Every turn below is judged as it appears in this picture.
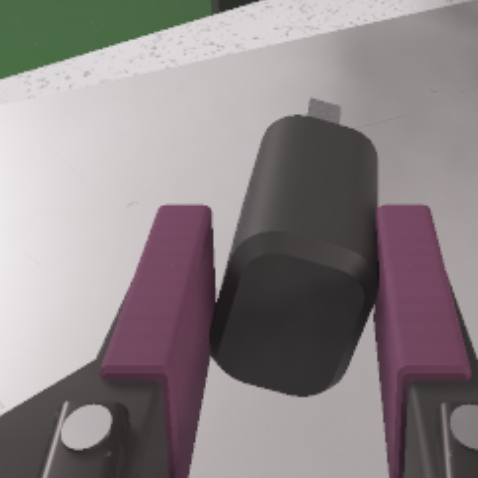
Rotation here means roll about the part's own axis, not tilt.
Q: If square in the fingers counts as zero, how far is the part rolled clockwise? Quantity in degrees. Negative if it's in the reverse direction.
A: 16
